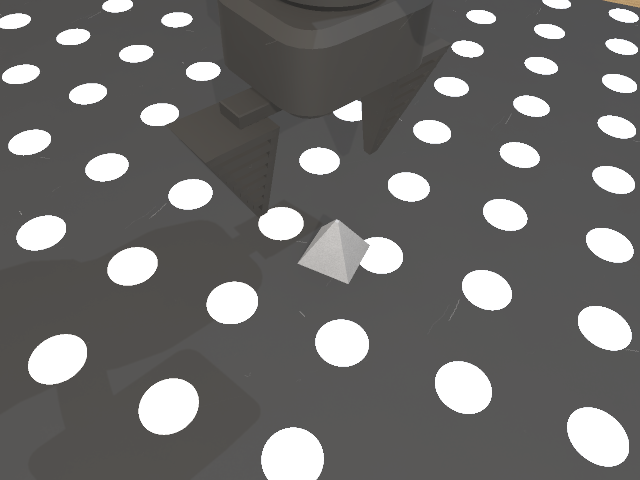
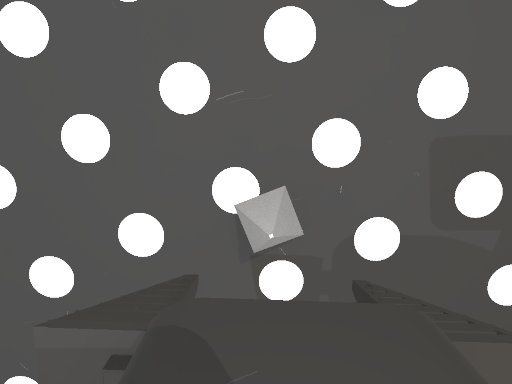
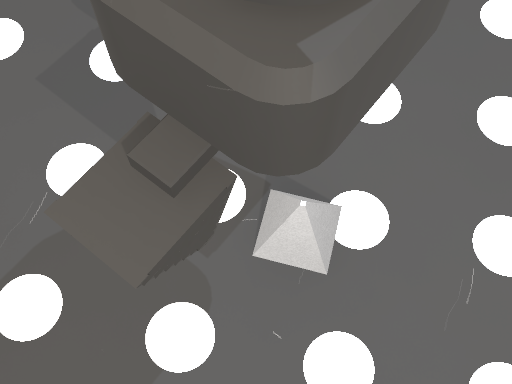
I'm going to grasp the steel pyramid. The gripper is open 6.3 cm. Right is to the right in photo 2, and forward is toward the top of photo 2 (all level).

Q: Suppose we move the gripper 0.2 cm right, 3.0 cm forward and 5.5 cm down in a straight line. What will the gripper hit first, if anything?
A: The table
